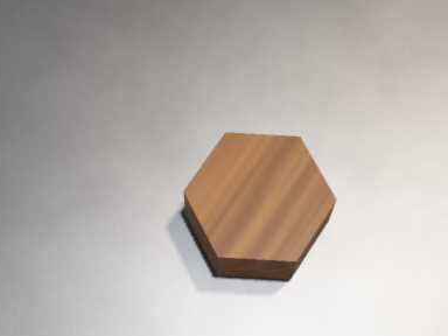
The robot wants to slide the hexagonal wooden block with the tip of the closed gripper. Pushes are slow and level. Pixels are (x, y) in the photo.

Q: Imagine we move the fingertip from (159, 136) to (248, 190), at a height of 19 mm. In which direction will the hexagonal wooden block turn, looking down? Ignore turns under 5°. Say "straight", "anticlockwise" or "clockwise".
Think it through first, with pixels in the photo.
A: In the photo, it goes mostly right.
The center of mass is at (258, 206). Projected to the push's height, it's at (259, 199).
The push's line passes through the center of mass.
Pushing right, through the center of mass, slides it with almost no turn.
Answer: straight
